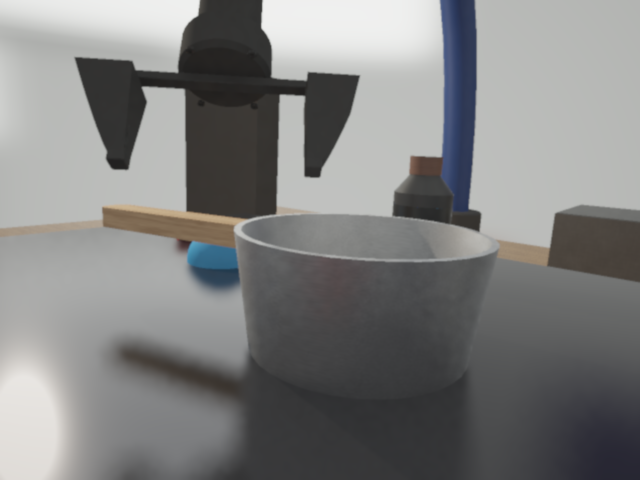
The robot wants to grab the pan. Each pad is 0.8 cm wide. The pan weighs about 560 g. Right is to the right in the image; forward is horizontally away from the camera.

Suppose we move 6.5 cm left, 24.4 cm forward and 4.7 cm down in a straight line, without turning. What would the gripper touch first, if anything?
Nothing
